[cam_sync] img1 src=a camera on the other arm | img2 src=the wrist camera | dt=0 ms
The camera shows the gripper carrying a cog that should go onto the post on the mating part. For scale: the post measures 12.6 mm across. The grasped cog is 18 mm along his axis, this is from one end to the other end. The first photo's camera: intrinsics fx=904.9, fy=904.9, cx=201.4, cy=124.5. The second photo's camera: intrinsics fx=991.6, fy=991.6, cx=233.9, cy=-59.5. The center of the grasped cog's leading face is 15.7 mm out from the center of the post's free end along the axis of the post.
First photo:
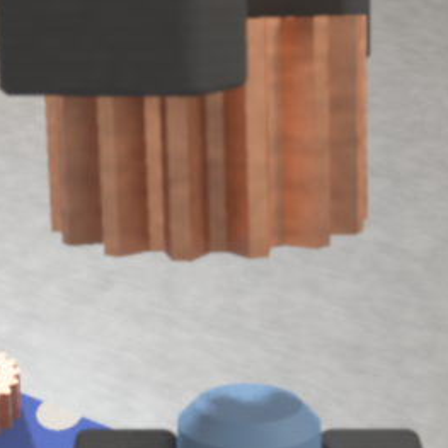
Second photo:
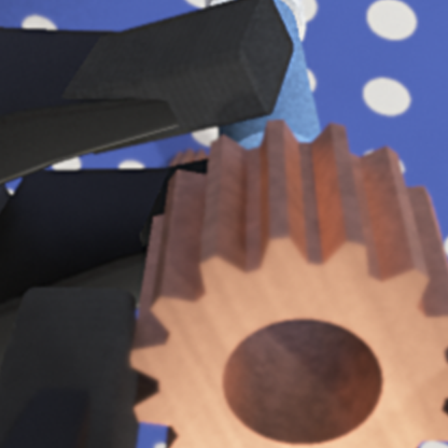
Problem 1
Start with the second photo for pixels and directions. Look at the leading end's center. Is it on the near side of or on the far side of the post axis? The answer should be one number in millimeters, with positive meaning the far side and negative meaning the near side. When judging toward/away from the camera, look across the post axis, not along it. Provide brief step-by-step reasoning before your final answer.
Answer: The second photo: leading end at (294, 245), post at (275, 186)
The first photo: leading end at (209, 220), post at (248, 402)
Let g be the gap along the axis, d the offset away from the second photo's camera, and s the offset to the right in the second photo
s ≈ 1.2 mm
In the second photo it looks 5.6 mm out along the axis: 0.57 g + 0.82 d - 0.01 s = 5.6
In the first photo it looks 15.3 mm out along the axis: 0.93 g - 0.08 d + 0.35 s = 15.3
Solving: g = 15.7 mm, d = -4.0 mm
Answer: -4.0
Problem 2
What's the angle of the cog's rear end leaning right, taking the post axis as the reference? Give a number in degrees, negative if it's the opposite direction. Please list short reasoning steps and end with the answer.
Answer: Leading end at (294, 245)
10 mm back along its center line: (298, 317)
If it were straight, that would be at (304, 317)
The difference has a component of 6.1 px left
At about 11.52 px/mm, that's 6.1 / 11.52 = 0.5 mm
Its rear end leans asin(0.5 / 10) = 3° that way, so its leading end points right
Answer: -3
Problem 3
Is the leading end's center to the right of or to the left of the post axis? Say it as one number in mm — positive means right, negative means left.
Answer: 1.2
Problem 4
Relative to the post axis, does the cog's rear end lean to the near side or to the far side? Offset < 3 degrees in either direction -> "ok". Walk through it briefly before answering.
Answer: If it were straight, the cog would be seen about 38° from end-on
It's seen about 37° from end-on
Its rear end leans 38 - 37 = 1° to the near side, so its leading end points to the far side
Answer: ok
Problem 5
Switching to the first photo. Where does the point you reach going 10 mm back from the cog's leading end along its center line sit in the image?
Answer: (206, 107)
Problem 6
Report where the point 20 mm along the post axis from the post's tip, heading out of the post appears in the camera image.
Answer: (249, 174)
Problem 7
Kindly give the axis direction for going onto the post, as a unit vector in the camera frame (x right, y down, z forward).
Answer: [0.00, 1.00, 0.07]
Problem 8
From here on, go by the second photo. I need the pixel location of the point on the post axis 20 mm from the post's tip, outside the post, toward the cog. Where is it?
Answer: (290, 310)
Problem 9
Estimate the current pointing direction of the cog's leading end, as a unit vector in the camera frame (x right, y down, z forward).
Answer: [0.02, -0.34, 0.94]
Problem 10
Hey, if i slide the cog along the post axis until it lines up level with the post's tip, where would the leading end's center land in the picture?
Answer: (281, 155)
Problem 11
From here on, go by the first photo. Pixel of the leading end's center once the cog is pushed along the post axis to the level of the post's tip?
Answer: (209, 392)
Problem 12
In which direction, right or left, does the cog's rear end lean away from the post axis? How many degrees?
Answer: 2 degrees left
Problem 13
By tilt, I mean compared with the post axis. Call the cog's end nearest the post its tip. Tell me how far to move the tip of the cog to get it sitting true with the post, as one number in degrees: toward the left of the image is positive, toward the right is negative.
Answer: 2°
